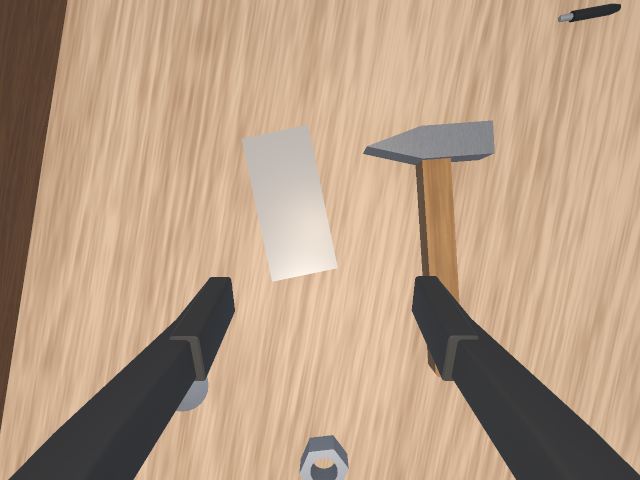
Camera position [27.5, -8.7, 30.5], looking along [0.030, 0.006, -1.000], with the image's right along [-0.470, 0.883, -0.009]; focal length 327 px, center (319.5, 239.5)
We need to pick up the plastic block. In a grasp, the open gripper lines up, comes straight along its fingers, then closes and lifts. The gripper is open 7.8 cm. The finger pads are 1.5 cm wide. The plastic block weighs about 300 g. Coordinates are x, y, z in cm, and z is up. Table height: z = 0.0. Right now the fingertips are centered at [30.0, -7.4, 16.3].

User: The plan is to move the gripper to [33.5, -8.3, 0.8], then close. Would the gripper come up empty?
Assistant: Yes.

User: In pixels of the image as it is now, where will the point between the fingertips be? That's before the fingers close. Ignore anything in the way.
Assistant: [296, 290]
